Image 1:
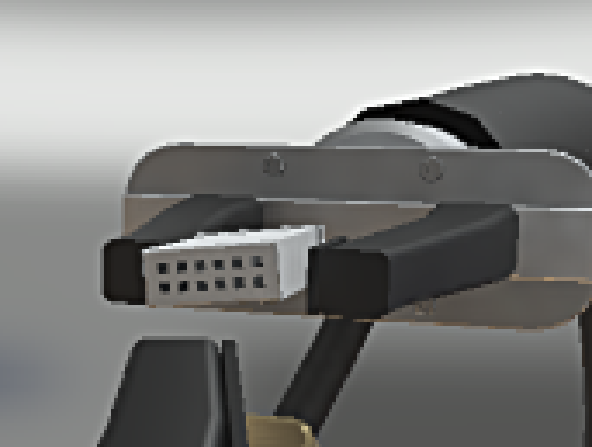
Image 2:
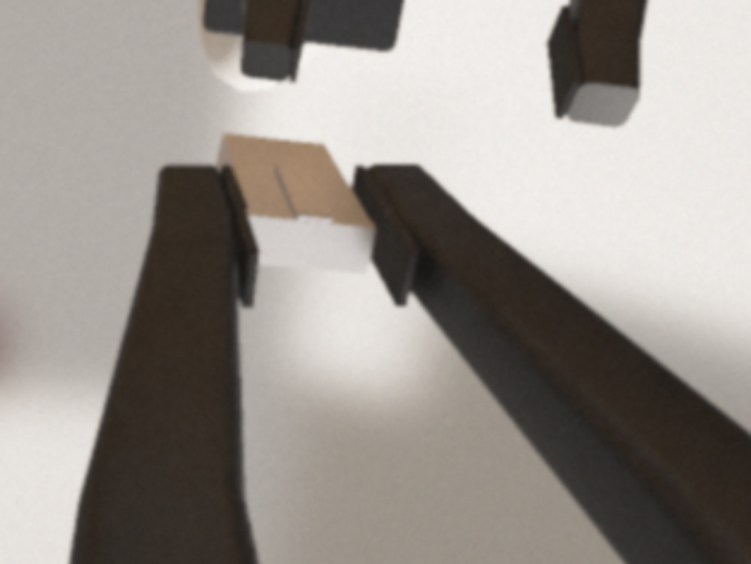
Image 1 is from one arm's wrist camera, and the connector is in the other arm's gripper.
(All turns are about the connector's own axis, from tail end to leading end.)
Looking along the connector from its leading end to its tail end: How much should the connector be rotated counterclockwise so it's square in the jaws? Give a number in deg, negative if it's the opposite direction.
-7
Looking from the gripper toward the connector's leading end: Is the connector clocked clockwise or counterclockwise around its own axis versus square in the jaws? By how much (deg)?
7° clockwise
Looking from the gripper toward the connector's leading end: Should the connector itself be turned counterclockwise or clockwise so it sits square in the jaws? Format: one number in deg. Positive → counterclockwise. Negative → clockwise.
7
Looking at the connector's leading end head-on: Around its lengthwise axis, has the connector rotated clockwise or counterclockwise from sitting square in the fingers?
counterclockwise
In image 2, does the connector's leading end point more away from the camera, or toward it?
away
